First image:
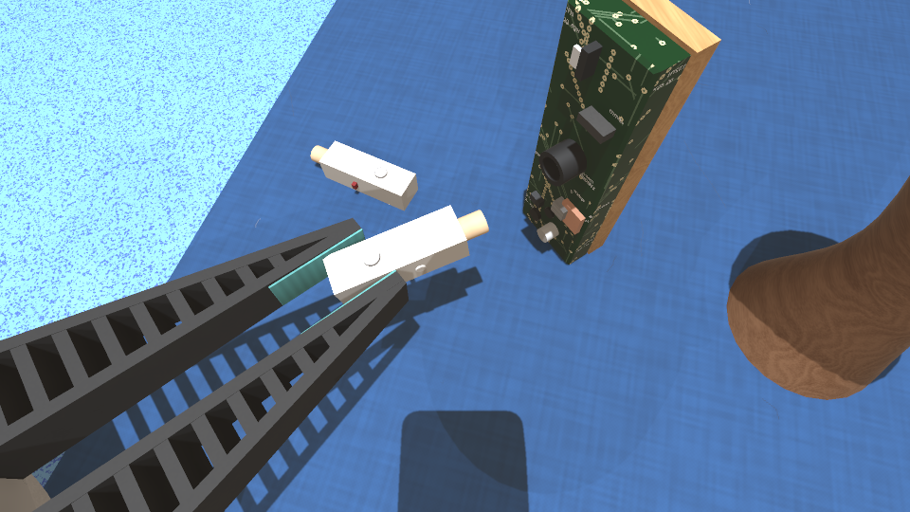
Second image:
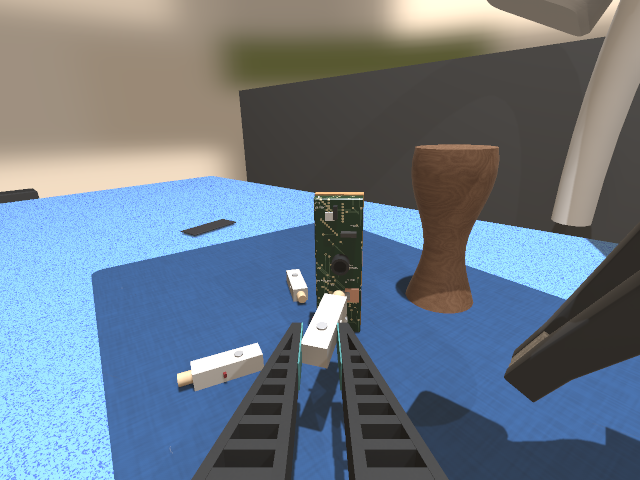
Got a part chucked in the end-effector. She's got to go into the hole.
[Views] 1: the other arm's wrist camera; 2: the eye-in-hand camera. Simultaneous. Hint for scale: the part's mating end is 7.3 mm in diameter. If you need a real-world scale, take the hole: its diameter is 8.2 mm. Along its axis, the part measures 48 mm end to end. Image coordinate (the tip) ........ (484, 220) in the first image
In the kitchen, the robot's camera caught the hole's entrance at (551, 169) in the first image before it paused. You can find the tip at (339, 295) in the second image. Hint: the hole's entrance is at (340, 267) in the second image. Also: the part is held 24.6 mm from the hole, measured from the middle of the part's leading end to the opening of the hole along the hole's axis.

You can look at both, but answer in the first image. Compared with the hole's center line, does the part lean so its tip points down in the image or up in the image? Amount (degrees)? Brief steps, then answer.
Tip at (484, 220)
30 mm back along its center line: (391, 259)
If it were straight, that would be at (397, 270)
The difference has a component of 13.2 px up in the image
At about 3.44 px/mm, that's 13.2 / 3.44 = 3.8 mm
Its back end leans asin(3.8 / 30) = 7° that way, so its tip points down in the image
So: down, 7°
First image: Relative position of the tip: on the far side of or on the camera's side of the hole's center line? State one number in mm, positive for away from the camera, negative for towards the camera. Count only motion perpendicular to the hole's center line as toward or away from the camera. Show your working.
The first image: tip at (484, 220), hole at (551, 169)
The second image: tip at (339, 295), hole at (340, 267)
Let g be the gap along the axis, d the offset away from the first image's camera, and s the offset downward in the first image
s ≈ 3.4 mm
In the first image it looks 24.3 mm out along the axis: 0.88 g + 0.48 d - 0.01 s = 24.3
In the second image it looks 16.0 mm out along the axis: 0.41 g + 0.86 d + 0.31 s = 16.0
Solving: g = 24.6 mm, d = 5.7 mm
So: +5.7
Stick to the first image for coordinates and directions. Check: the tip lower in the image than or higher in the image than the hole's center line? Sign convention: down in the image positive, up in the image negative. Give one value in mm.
+3.4
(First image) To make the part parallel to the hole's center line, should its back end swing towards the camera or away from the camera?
towards
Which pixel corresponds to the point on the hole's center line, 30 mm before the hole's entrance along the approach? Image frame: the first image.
(468, 216)
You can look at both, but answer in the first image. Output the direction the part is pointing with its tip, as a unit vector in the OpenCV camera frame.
[0.92, -0.38, 0.07]
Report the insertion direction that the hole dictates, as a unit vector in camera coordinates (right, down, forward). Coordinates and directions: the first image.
[0.84, -0.49, 0.24]
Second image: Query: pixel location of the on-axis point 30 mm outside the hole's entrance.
(337, 289)
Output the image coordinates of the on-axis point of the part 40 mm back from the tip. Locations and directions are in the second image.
(318, 343)
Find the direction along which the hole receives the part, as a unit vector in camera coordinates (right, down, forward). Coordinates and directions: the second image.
[0.10, -0.33, 0.94]
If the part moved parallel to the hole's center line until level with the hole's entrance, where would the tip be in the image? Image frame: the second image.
(341, 276)
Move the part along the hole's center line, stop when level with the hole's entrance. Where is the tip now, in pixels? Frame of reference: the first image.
(548, 183)
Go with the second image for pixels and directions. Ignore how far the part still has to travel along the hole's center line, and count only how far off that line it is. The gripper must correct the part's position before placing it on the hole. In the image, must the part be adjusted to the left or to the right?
To the left
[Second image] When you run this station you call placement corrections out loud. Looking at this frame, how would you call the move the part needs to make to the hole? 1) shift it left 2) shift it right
1
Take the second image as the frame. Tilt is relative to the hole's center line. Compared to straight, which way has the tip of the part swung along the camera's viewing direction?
Toward the camera
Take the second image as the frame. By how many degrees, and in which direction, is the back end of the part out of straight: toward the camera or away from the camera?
7°, away from the camera
